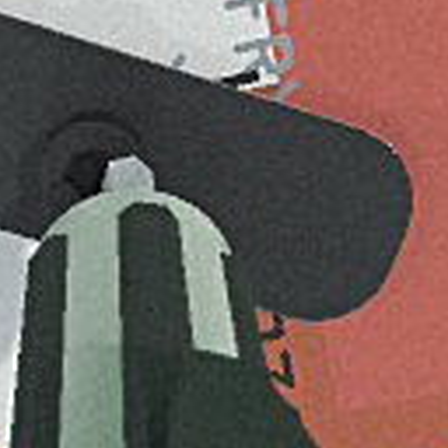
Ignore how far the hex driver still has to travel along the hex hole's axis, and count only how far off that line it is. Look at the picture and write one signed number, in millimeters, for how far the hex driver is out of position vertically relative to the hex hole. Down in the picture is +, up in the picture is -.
-3.2 mm

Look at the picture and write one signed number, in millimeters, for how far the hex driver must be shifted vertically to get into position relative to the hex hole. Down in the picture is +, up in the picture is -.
+3.2 mm

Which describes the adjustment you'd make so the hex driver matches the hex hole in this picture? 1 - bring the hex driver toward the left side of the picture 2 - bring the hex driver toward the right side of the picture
1

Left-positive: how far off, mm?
-5.0 mm

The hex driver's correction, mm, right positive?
-5.0 mm

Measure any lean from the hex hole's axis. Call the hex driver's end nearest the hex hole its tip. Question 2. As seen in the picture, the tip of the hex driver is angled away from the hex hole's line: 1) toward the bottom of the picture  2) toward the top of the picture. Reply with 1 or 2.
2

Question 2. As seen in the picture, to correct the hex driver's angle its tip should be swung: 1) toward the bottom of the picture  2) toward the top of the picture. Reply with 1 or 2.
1

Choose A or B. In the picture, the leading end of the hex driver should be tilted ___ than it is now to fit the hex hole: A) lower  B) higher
A
